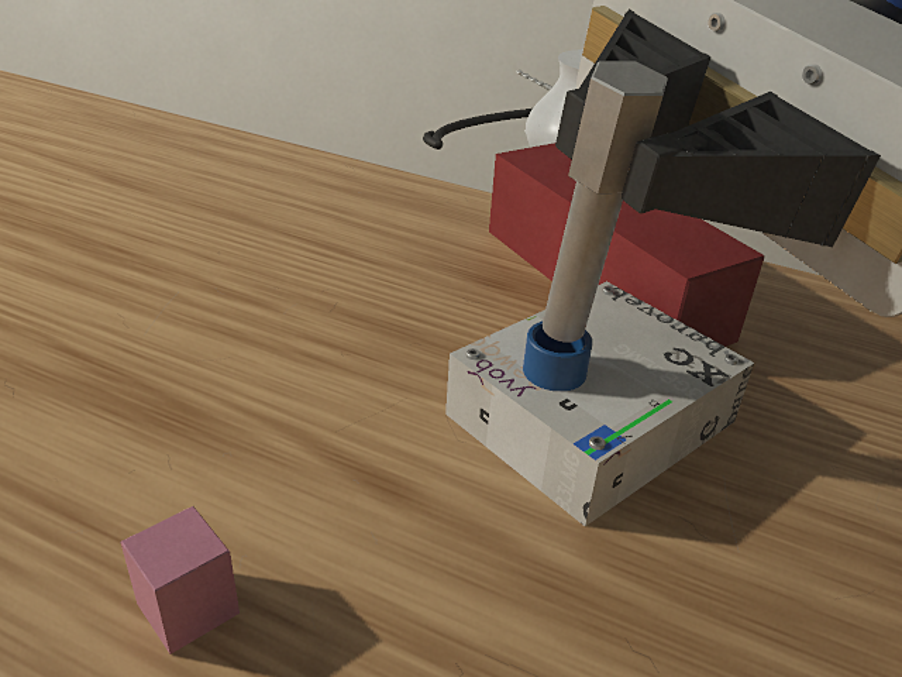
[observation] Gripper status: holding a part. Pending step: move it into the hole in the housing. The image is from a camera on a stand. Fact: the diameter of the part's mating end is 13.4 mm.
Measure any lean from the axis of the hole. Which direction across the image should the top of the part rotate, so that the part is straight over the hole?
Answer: Left
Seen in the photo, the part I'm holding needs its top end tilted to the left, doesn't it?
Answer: Yes
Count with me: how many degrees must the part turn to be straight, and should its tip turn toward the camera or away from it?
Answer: 7.4 degrees, toward the camera.
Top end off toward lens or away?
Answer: toward
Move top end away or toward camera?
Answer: away
